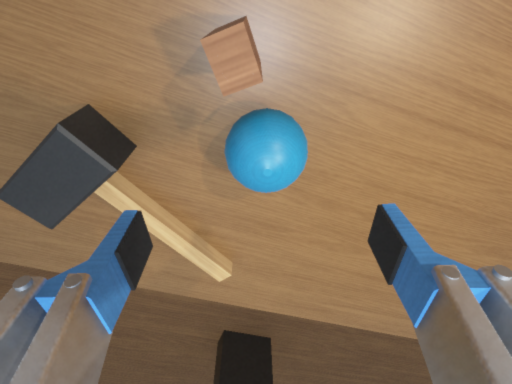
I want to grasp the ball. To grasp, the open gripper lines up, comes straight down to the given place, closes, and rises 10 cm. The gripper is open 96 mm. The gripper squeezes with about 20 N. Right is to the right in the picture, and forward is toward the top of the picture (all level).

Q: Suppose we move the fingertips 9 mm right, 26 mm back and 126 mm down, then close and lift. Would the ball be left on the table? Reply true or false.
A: false
